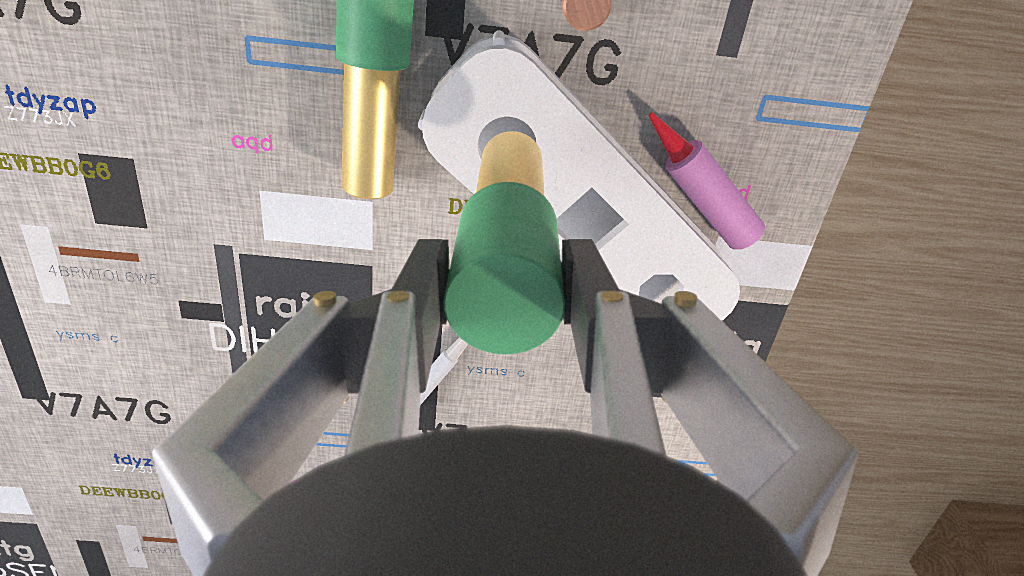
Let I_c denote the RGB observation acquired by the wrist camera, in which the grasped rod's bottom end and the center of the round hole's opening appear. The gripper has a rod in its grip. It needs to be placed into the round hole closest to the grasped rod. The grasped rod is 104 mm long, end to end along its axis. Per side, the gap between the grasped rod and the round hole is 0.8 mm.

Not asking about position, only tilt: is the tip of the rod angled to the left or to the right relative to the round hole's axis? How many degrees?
1.8° right
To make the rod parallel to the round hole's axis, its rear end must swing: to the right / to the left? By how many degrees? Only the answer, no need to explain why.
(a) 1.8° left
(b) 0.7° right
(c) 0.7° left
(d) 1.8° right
d
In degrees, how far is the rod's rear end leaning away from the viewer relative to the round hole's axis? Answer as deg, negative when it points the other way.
1.0
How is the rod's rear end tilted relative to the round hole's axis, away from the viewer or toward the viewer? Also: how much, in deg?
1.0° away
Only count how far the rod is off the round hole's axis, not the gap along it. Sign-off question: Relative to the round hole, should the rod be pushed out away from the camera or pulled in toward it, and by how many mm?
Out away from the camera, 1.7 mm
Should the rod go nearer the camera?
No
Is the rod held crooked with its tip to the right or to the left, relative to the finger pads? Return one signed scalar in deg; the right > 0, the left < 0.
1.6
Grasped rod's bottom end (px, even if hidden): (512, 159)
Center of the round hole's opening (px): (507, 146)
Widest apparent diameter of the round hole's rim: 59 px
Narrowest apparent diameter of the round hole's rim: 57 px
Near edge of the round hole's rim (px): (506, 116)
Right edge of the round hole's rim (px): (536, 145)
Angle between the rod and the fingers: 7.6°
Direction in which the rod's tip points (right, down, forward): [0.03, -0.53, 0.85]
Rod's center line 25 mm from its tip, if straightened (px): (512, 183)
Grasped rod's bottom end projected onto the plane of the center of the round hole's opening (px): (511, 142)
